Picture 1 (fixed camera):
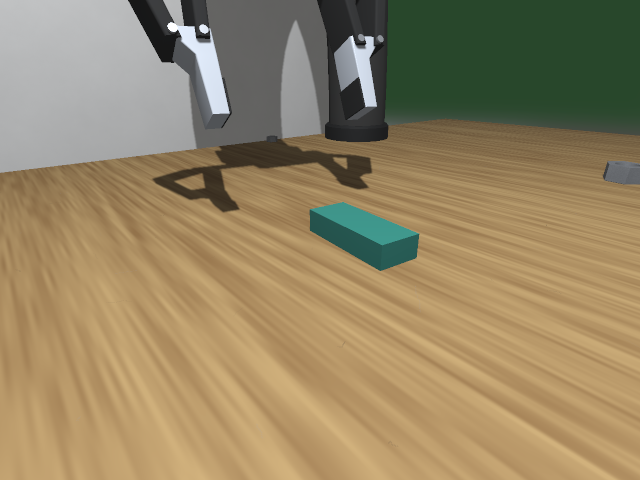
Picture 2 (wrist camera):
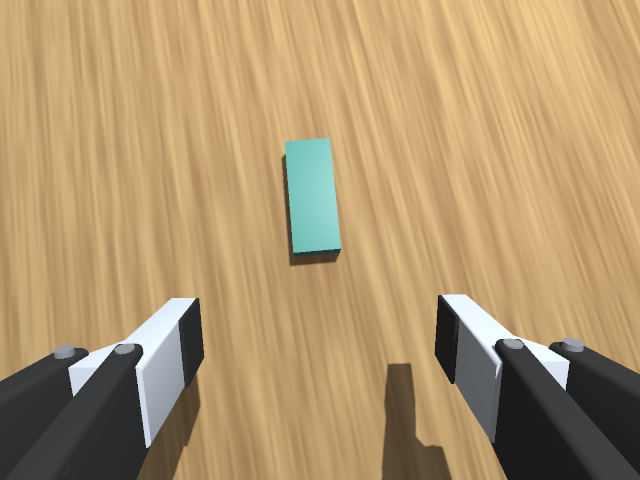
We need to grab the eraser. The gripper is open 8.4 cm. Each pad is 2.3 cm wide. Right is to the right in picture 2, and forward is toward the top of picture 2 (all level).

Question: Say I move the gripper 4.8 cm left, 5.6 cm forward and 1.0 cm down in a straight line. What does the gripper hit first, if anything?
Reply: Nothing
